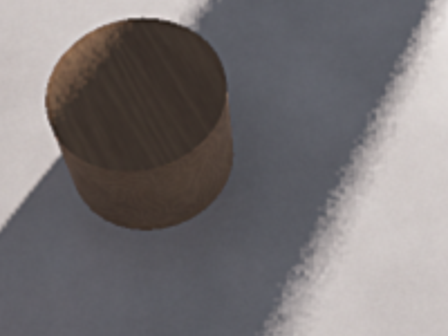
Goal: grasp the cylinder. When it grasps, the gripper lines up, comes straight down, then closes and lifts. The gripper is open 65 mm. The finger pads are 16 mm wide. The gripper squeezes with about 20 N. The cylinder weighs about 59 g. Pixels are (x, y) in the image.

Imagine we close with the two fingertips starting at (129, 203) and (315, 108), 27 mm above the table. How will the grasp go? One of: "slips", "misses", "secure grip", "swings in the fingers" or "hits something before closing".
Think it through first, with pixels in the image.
Way in: a finger hits the cylinder at (115, 170).
Answer: hits something before closing
